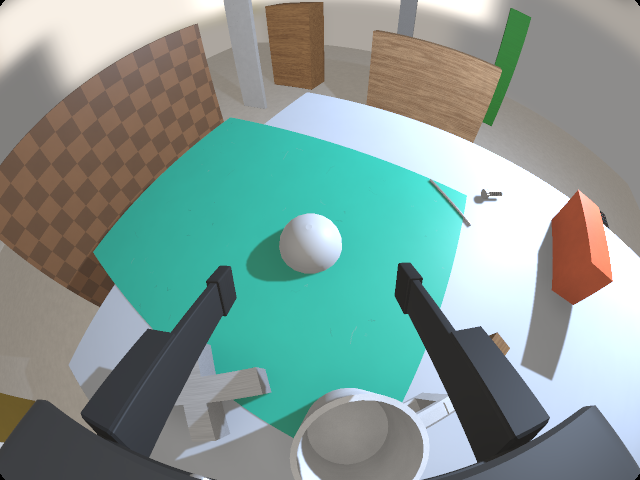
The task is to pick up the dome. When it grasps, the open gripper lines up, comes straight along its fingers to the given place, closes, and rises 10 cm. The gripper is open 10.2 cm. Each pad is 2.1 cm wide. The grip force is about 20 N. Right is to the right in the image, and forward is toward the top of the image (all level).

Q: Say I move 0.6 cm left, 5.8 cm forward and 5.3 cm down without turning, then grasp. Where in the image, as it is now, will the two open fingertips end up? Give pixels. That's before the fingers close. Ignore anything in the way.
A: (255, 246) and (365, 244)

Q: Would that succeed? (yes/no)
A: no

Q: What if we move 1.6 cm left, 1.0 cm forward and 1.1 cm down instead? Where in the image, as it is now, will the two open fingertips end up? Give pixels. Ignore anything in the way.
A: (220, 275) and (367, 274)

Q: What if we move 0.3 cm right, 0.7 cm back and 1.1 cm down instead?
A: (242, 299) and (397, 297)

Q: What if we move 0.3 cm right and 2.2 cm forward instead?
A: (243, 252) and (395, 249)

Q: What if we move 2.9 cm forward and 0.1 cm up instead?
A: (240, 243) and (390, 240)
